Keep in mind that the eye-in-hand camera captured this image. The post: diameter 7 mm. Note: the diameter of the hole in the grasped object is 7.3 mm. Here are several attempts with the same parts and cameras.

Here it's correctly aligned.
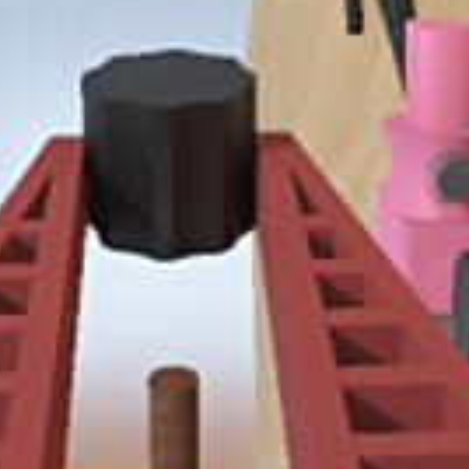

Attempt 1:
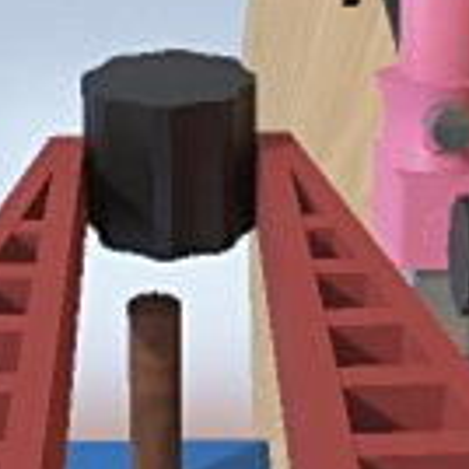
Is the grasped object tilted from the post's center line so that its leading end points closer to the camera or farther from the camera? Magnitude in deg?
0°
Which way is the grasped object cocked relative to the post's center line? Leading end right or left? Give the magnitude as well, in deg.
0°
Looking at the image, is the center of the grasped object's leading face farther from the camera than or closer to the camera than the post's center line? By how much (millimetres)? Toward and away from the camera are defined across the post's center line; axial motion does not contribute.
3.9 mm farther
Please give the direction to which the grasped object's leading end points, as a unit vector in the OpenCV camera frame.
[0.03, 0.92, 0.39]
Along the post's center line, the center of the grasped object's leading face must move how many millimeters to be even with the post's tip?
9.1 mm

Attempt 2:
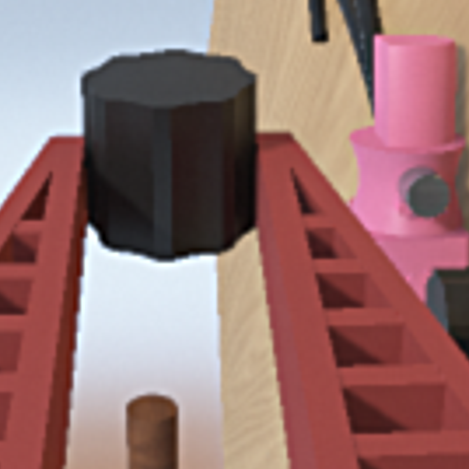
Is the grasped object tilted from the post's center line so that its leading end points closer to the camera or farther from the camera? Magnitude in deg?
0°
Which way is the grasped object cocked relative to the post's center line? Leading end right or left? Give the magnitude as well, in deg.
0°
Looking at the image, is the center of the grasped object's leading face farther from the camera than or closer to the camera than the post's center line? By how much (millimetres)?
1.8 mm farther
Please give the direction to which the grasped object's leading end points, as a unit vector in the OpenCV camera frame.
[0.03, 0.92, 0.39]
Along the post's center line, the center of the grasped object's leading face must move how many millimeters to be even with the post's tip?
25.9 mm

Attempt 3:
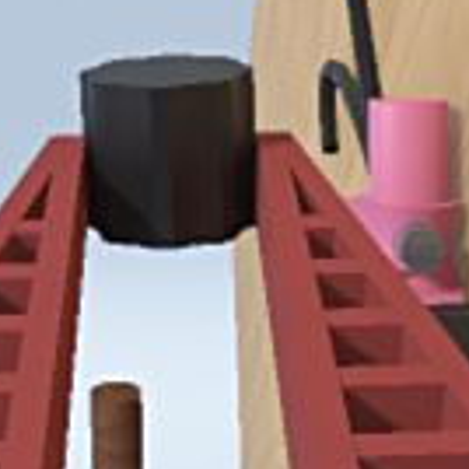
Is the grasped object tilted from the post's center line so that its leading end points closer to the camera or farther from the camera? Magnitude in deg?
1° closer
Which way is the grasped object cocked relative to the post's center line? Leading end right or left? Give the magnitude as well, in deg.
1° right
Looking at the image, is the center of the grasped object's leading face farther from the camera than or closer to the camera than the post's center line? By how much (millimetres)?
1.3 mm farther
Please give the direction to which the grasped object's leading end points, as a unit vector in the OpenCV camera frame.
[0.05, 0.96, 0.26]
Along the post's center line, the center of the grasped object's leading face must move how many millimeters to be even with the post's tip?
22.1 mm

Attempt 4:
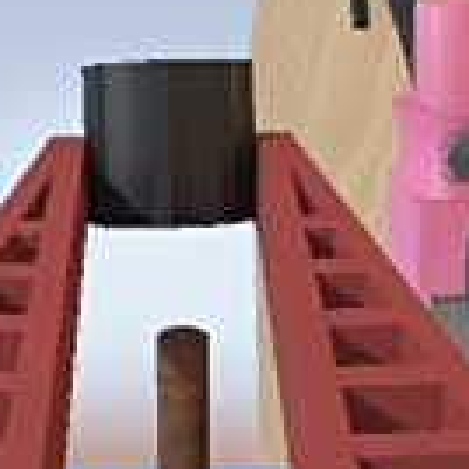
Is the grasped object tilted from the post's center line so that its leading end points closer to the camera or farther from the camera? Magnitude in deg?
20° closer
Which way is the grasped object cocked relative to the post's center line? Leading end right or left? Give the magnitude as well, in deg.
1° right
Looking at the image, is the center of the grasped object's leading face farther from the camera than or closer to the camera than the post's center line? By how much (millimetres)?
1.6 mm farther
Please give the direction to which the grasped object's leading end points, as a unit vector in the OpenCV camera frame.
[0.03, 1.00, 0.03]
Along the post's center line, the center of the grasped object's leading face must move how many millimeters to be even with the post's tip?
15.4 mm

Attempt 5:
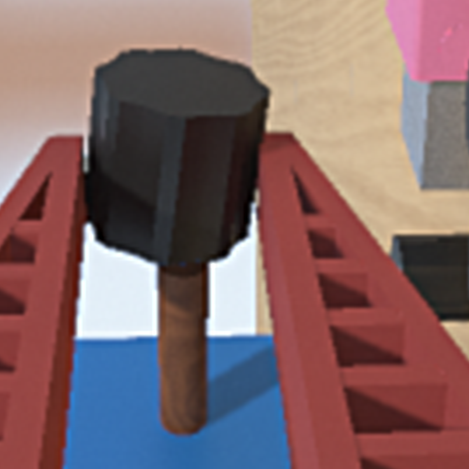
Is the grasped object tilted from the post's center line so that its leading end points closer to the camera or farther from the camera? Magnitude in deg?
13° closer
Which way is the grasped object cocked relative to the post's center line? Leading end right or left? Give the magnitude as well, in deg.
7° left
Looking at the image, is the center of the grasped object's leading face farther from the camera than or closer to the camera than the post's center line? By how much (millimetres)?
0.0 mm
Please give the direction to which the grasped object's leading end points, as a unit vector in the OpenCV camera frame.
[-0.09, 0.89, 0.45]
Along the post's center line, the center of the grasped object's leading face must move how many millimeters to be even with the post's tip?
6.0 mm

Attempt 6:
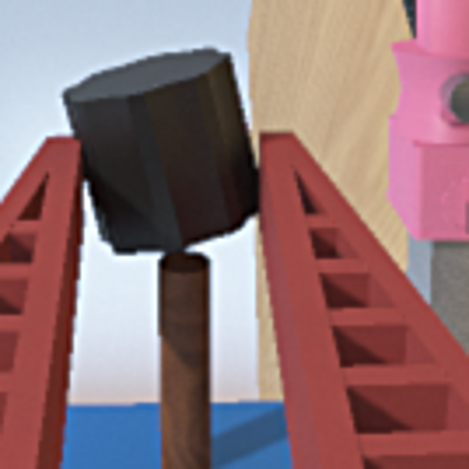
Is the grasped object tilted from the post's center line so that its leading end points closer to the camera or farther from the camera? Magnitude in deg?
7° closer
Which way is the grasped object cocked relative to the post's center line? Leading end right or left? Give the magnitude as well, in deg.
13° right
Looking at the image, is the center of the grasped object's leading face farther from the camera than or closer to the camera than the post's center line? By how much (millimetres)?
0.1 mm closer
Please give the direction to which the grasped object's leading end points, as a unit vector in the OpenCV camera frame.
[0.25, 0.94, 0.26]
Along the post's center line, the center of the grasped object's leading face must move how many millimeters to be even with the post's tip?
5.3 mm

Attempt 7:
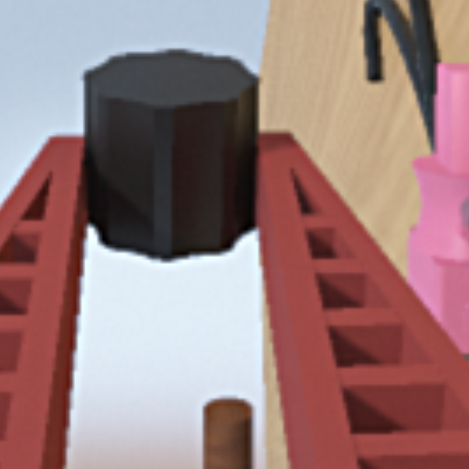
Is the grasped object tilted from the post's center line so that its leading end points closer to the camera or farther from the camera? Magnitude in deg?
2° farther
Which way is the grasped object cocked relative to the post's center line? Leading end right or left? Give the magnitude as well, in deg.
1° left
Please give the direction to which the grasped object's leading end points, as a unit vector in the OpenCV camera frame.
[0.01, 0.92, 0.39]
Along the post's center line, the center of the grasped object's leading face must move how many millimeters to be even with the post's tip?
26.9 mm
